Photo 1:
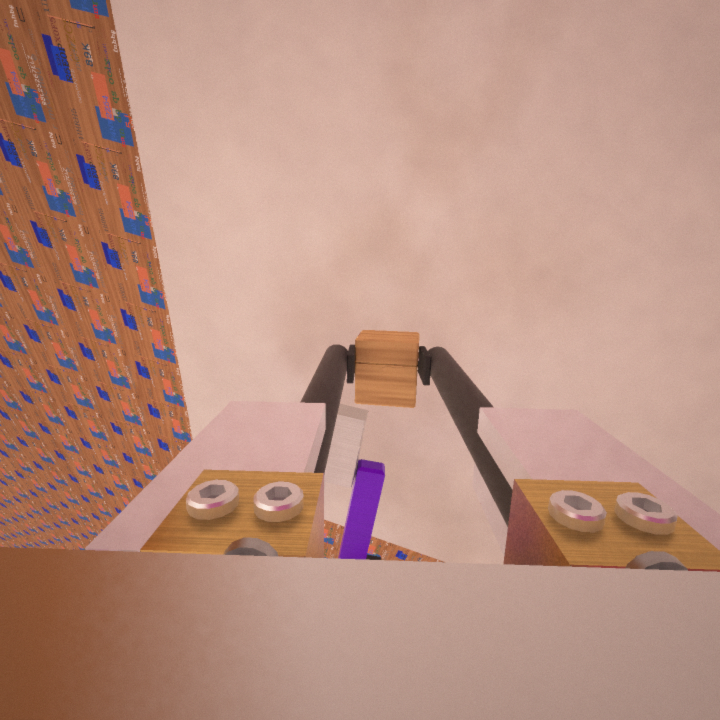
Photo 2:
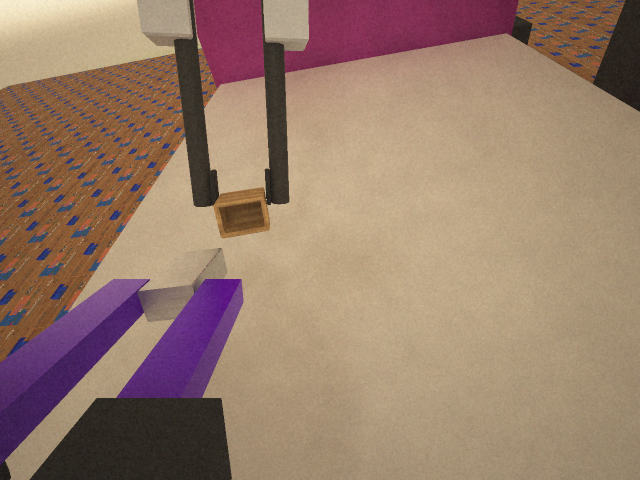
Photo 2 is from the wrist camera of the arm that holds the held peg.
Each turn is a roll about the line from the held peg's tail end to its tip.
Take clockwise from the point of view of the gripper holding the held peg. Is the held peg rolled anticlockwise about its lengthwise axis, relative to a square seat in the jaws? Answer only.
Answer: yes

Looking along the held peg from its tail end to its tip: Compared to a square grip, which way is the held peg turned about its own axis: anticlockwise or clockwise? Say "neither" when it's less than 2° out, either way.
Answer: anticlockwise

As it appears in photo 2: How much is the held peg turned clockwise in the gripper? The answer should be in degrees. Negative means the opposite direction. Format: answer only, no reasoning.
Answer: -7

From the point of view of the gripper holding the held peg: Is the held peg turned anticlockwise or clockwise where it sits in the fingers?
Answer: anticlockwise
